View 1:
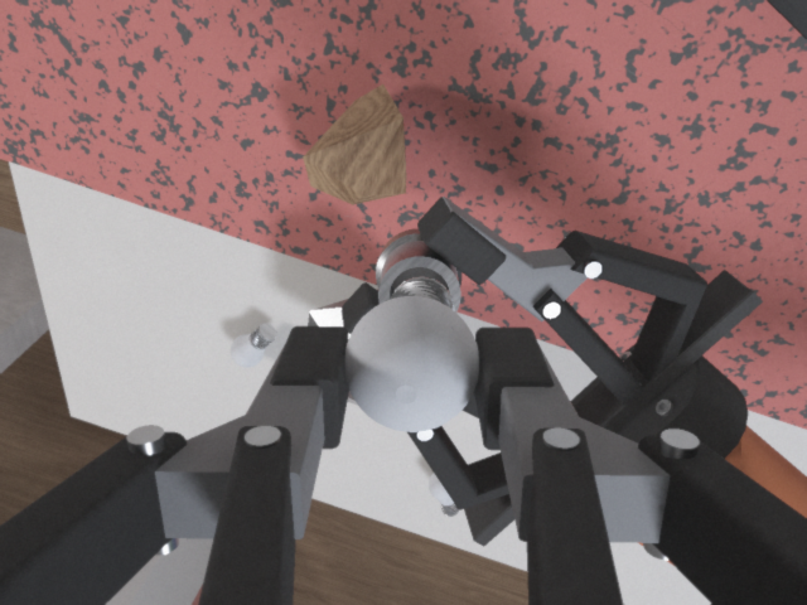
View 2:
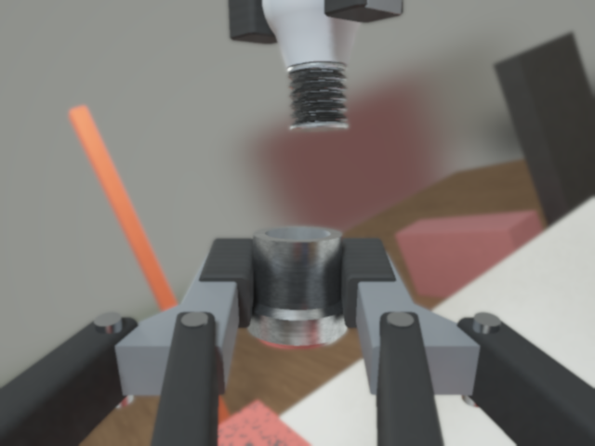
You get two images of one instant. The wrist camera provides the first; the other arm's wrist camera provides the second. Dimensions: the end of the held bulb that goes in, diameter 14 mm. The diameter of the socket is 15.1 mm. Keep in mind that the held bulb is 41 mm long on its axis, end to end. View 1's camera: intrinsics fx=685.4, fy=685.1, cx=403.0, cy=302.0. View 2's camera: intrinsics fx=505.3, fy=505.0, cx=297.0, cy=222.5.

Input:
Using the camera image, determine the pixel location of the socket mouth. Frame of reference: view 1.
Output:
[419, 296]

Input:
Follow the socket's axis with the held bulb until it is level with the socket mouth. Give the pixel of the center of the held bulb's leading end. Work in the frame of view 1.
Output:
[421, 272]

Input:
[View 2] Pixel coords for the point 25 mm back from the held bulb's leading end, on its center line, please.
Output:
[315, 17]

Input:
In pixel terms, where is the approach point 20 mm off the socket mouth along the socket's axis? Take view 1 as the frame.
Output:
[420, 326]

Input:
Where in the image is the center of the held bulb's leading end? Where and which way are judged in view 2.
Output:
[319, 129]

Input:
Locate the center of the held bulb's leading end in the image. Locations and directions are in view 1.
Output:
[422, 306]

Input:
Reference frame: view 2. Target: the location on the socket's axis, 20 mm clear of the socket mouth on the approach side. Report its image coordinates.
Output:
[298, 145]

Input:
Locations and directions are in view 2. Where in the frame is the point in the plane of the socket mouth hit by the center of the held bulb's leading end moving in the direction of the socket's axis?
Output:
[318, 230]

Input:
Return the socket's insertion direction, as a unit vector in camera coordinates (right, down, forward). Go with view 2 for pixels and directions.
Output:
[-0.01, 0.99, 0.16]

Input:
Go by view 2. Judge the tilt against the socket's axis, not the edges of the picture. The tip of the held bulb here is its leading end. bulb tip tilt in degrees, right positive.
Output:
3

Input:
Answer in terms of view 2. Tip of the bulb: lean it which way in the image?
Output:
Left

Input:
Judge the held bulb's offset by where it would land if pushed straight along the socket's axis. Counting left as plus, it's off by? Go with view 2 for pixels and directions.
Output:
-4.8 mm

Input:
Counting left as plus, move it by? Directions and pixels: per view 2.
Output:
4.8 mm

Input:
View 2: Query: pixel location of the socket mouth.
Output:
[297, 233]

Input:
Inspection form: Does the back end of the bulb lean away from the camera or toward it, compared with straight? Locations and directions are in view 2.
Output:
The back end leans 3° away from the camera.

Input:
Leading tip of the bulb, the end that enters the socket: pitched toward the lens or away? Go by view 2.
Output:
Toward the lens

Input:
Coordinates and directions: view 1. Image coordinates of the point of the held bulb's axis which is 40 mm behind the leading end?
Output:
[406, 392]

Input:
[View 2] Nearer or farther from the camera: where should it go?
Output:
nearer

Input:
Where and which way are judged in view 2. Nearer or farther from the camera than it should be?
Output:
farther

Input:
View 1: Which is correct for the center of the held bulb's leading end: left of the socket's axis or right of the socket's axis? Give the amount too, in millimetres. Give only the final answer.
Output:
Right, 0.6 mm

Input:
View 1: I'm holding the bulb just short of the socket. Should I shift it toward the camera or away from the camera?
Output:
I should shift it away from the camera.

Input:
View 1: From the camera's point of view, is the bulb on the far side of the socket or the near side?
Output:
The near side

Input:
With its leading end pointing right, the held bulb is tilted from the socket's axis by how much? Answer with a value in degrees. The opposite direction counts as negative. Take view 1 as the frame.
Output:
4

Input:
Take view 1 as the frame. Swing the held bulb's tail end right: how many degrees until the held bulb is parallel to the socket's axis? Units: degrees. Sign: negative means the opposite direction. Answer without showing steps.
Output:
4
